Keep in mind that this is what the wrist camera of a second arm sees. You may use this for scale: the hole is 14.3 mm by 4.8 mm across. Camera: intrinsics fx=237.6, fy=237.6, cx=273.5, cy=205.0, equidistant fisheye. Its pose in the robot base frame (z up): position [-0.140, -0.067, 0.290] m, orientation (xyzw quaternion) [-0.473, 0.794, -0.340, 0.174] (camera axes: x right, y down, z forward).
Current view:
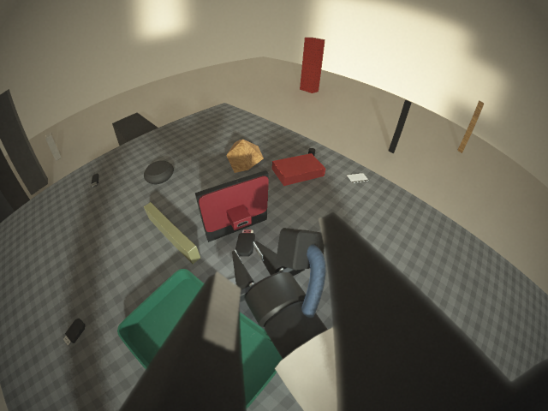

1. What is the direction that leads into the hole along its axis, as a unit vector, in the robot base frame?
[1.00, 0.00, 0.00]
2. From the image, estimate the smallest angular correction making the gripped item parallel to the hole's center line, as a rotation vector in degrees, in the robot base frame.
[0, -13, 32]
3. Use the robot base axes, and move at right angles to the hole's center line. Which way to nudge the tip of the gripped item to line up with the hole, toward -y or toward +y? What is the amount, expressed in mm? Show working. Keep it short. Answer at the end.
Move to the right ≈ -0.7 mm, along [0.00, -0.96, 0.30]
Move away from the viewer ≈ 0.0 mm, along [0.00, -0.30, -0.96]
y: -0.7 × -0.96 + 0.0 × -0.3 = 0.7 mm
Answer: 0.7 mm +y
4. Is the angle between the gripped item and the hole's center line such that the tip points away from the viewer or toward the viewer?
Away
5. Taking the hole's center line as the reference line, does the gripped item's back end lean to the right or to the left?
Left
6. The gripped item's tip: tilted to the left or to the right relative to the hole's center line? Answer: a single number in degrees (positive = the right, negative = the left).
26
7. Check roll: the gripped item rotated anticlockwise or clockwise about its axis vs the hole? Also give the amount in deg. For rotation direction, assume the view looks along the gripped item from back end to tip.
Unclear from this view: probably between 30° clockwise and 7° anticlockwise. A closer look or another angle would help.
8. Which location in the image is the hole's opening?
(242, 223)
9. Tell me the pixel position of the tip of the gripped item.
(247, 230)
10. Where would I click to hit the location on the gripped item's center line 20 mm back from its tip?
(245, 241)
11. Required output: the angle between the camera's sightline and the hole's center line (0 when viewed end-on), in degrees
53
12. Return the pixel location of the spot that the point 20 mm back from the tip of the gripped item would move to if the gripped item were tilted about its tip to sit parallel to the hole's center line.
(254, 241)
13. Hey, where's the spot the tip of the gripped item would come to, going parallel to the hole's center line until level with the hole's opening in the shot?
(243, 223)
